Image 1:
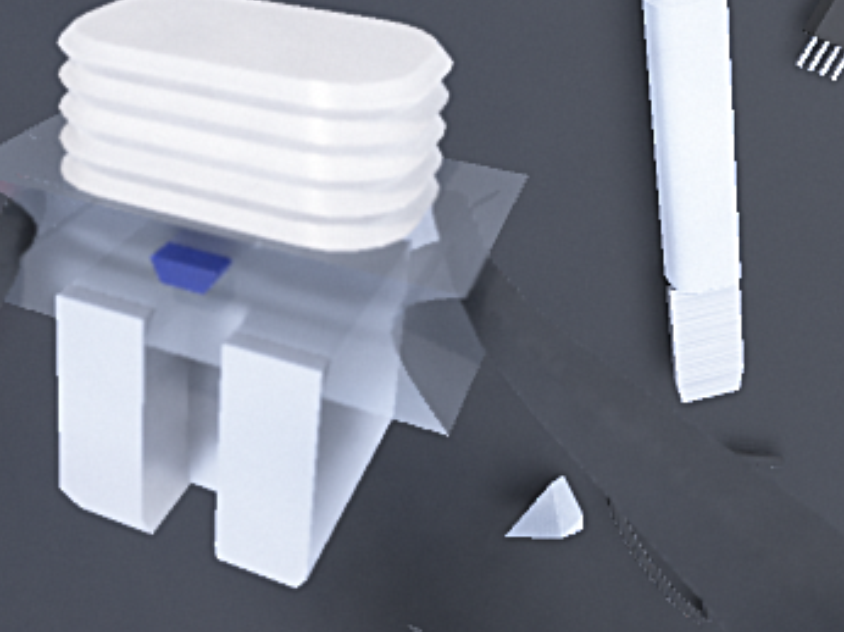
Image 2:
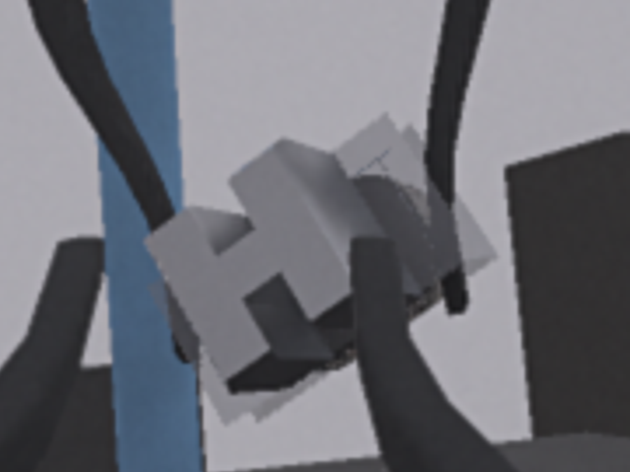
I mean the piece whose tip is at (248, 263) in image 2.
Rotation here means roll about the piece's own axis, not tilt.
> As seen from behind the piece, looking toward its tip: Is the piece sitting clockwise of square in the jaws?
Yes
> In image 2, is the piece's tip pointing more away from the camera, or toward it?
Toward
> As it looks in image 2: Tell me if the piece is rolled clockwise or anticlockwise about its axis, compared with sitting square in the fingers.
Anticlockwise
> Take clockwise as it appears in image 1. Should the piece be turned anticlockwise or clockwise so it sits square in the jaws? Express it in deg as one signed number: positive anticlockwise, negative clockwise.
23
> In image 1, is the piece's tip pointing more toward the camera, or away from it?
Away
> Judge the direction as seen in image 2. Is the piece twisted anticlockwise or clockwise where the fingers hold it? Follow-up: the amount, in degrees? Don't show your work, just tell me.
23 deg anticlockwise
